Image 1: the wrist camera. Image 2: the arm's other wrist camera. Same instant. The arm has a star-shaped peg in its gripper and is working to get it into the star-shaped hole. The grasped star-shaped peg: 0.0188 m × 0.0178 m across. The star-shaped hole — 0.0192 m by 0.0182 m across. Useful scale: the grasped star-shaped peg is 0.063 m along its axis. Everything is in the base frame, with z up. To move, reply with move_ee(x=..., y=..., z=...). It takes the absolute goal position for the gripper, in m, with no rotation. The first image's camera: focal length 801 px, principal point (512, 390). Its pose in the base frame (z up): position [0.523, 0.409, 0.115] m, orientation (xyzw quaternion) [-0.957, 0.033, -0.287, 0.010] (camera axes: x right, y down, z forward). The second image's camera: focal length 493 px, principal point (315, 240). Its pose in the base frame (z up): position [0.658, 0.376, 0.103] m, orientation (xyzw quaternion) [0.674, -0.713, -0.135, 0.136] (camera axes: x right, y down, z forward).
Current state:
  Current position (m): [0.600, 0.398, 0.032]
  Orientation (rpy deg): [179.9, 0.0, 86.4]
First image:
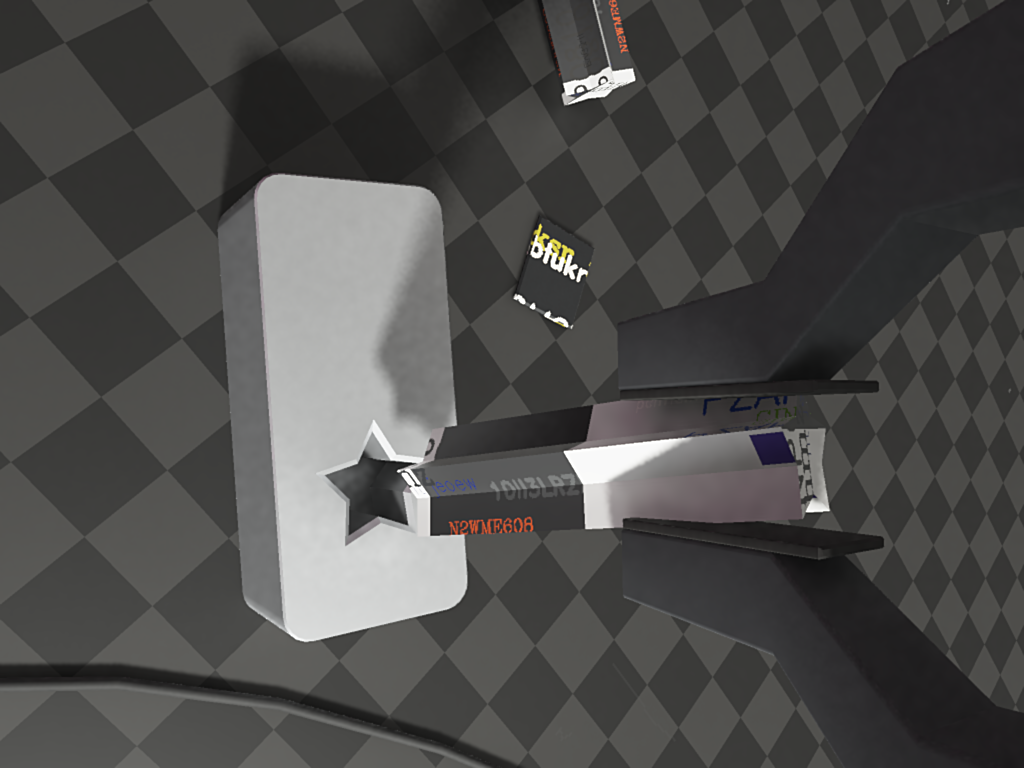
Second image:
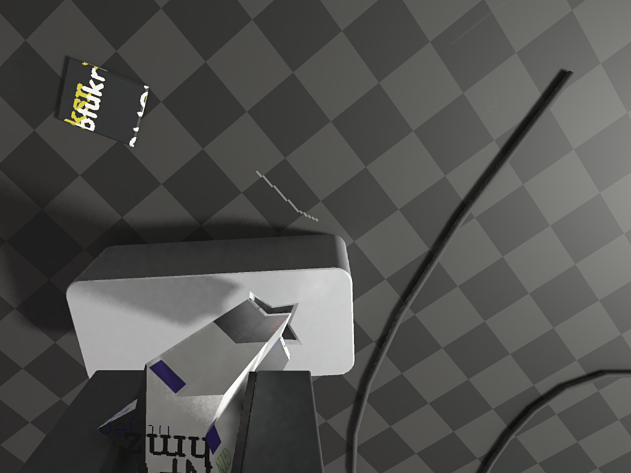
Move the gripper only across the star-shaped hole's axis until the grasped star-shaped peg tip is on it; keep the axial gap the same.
move_ee(x=0.595, y=0.398, z=0.032)
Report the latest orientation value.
[179.9, 0.0, 86.4]
